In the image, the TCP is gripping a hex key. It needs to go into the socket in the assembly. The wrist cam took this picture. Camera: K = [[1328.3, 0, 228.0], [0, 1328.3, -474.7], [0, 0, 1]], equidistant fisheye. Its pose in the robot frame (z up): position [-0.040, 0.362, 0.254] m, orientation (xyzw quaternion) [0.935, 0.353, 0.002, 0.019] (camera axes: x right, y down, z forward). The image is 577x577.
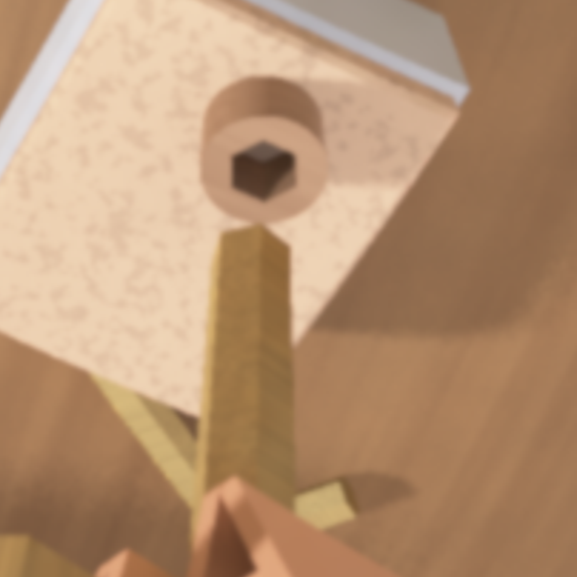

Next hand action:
Roll the hex key 15° counterclockwise, as seen from its back end. Shift the hex key 1.6 mm right and 1.3 mm to the far side. Then push it straight in.
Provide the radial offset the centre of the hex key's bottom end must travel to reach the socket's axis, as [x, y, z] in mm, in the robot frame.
[2.0, 0.2, 0.0]
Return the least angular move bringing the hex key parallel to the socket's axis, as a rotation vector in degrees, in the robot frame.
[-2, 0, 0]
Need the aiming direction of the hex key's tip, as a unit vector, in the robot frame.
[-0.01, 0.04, -1.00]
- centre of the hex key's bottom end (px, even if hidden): (250,251)
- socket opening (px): (264,171)
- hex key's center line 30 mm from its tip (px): (245,444)
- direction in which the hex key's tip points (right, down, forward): [0.03, -0.07, 1.00]
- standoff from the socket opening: 19.3 mm
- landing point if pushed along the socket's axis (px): (249,162)
